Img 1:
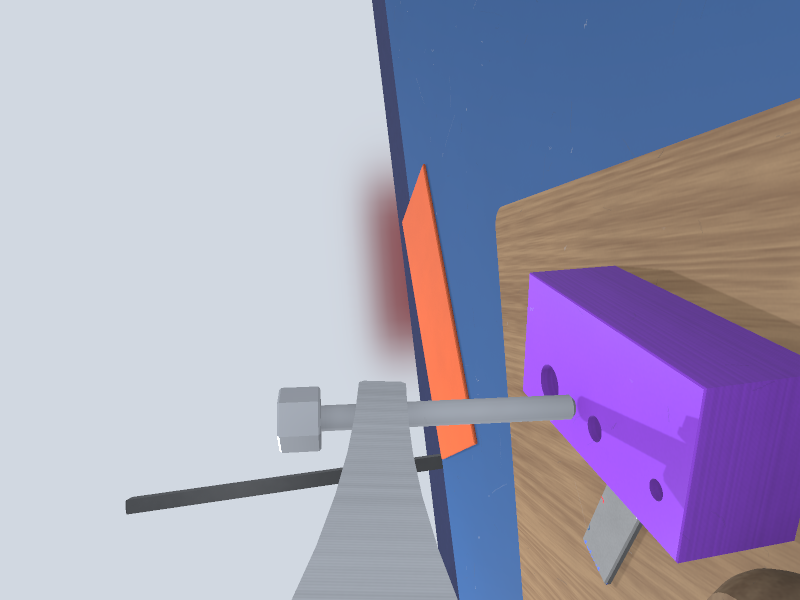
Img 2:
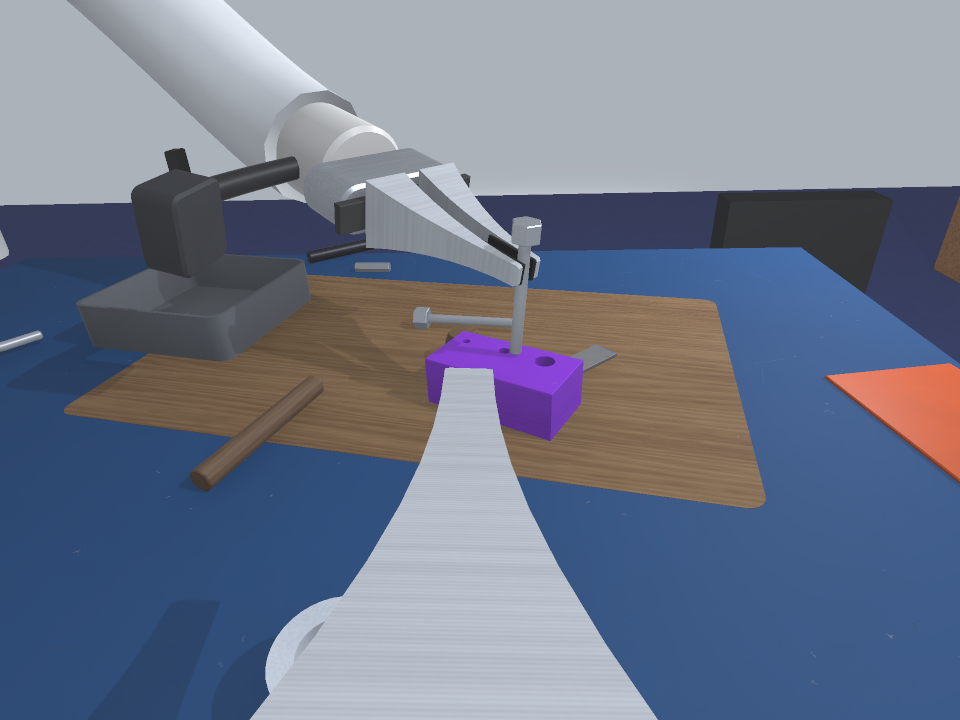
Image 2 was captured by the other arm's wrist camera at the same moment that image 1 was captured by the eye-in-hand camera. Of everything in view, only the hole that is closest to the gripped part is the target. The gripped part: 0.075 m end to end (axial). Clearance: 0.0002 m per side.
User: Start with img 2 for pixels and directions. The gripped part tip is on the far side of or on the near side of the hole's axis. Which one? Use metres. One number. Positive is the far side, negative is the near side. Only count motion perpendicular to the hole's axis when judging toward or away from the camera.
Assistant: -0.006

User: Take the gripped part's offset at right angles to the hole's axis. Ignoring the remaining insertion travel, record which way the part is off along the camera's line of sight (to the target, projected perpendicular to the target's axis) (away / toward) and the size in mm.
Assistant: Toward, 6 mm

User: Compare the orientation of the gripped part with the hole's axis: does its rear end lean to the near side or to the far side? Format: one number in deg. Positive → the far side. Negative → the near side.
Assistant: -4

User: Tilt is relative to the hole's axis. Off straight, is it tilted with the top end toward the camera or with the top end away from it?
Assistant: Top toward
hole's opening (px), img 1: (594, 428)
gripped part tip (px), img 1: (572, 406)
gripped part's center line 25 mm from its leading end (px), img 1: (478, 411)
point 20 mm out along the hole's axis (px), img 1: (519, 439)
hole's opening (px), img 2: (504, 350)
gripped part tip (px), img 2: (515, 352)
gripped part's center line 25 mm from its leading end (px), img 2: (518, 312)
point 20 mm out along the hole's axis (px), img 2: (503, 318)
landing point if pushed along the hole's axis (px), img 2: (515, 355)
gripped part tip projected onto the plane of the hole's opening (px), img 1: (578, 406)
